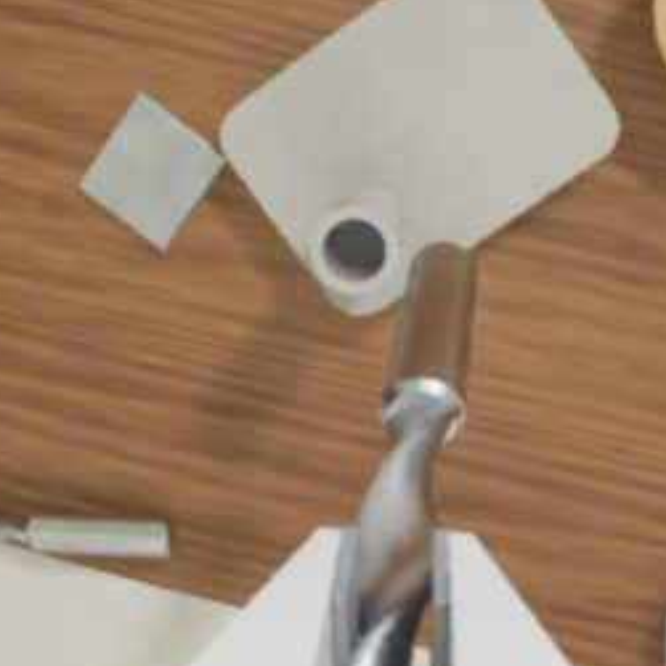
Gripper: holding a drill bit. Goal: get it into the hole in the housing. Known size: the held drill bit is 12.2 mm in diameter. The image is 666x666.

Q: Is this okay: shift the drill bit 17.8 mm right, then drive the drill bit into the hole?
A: Not yet. That move goes the wrong way. Swing the drill bit's back end 4.7° right and 18.0° up in the image, pivoting on its leading end. Shift the drill bit 17.8 mm left. Then push it straight in.
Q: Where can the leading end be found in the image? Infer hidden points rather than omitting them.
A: x=444, y=269
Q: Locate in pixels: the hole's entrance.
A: x=354, y=250
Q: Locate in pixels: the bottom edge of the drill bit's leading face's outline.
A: x=444, y=293
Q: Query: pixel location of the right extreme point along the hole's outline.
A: x=386, y=250
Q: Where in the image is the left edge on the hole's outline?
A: x=322, y=251
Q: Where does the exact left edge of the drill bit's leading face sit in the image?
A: x=417, y=268
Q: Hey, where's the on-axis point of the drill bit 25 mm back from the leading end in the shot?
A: x=432, y=345
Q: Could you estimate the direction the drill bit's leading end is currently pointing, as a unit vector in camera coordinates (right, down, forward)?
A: [0.05, -0.56, 0.83]
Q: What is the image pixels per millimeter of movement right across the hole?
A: 5.0
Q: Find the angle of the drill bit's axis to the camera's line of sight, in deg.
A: 28.6
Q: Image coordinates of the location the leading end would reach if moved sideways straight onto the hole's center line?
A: x=344, y=269
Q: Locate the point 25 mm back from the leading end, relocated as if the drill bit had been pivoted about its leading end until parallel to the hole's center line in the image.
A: x=445, y=298
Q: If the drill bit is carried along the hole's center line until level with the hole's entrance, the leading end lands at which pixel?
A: x=443, y=251
